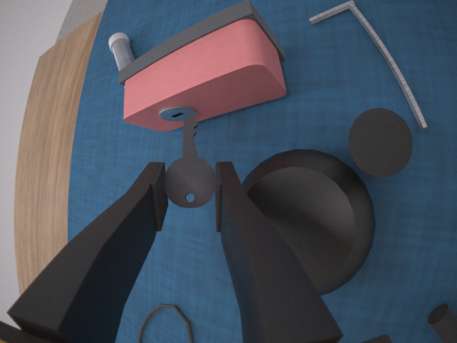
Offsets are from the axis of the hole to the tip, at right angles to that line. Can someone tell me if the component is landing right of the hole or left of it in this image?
It's landing right of it.
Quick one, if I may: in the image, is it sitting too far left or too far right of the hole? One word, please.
right
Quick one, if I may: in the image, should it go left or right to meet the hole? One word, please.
left
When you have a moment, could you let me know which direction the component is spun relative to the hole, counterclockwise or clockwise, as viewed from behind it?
Clockwise
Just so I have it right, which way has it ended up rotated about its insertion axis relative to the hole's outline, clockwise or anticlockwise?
Clockwise
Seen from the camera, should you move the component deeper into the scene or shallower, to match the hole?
Deeper
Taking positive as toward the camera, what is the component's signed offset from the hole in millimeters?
+16.9 mm
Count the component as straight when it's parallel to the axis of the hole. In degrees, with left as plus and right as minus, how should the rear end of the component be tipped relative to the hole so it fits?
-4°
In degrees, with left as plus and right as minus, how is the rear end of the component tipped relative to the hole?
+4°
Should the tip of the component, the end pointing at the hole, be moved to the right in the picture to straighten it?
No
